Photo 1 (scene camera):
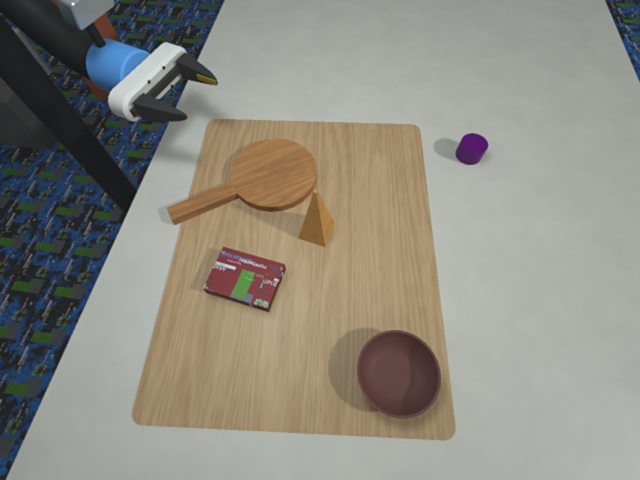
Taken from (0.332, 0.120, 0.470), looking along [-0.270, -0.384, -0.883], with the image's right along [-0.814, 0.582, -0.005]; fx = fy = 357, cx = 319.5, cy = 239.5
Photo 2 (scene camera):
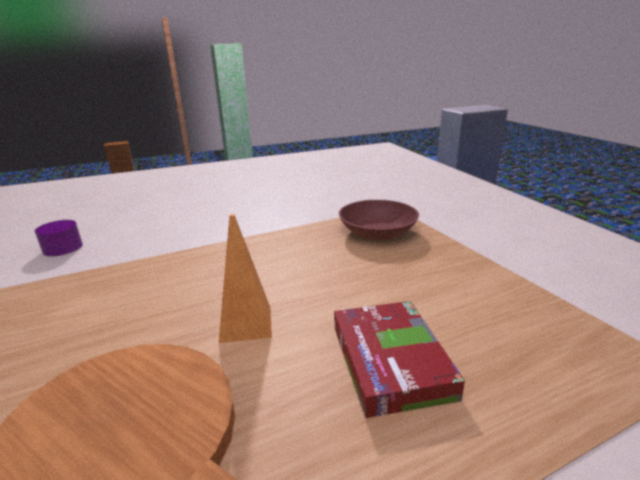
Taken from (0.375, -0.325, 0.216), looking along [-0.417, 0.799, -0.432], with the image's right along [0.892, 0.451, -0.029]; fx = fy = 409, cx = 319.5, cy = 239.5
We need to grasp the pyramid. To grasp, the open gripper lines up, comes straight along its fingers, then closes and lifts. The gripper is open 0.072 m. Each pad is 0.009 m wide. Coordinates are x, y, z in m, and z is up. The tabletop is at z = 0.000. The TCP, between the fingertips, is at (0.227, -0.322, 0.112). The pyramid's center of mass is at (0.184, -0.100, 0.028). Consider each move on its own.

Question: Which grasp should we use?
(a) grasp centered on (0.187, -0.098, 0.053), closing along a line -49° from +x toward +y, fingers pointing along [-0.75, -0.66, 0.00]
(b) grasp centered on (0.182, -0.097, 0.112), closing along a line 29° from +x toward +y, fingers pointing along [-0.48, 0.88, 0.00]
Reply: (a)
